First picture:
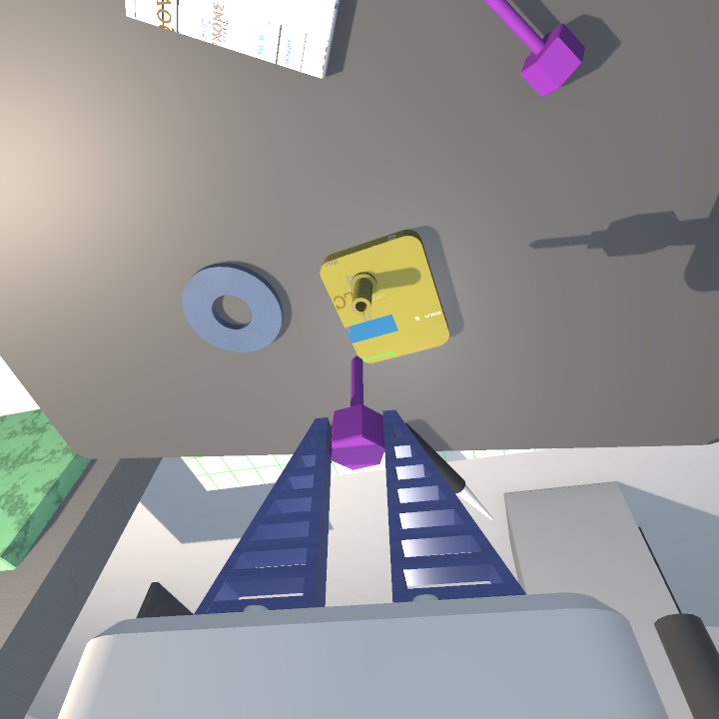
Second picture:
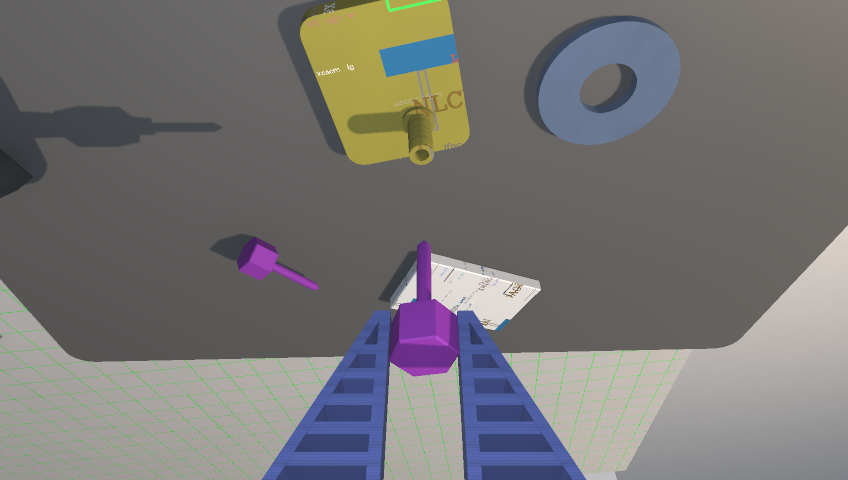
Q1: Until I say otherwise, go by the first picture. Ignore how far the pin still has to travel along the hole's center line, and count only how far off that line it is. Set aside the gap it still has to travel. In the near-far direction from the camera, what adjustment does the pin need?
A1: Move it farther from the camera.
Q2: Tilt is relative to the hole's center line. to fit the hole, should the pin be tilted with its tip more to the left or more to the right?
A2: right
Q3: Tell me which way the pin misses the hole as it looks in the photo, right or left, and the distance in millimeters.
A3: Right, 0.8 millimeters
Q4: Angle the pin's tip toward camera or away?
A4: away
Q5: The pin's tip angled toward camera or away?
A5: toward
